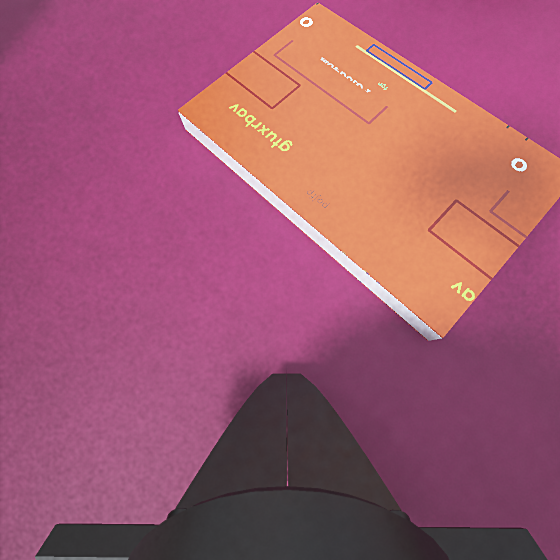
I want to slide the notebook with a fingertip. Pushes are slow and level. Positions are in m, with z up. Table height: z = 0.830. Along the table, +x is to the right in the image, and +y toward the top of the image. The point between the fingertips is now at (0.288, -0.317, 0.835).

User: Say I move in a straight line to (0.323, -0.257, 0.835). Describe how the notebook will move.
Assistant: It slides, and turns counterclockwise by about 10° (seen from above).

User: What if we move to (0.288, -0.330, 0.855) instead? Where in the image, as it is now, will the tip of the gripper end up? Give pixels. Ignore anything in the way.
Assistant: (287, 434)

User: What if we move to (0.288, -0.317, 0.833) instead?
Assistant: (286, 382)

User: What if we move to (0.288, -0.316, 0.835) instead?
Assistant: (288, 379)
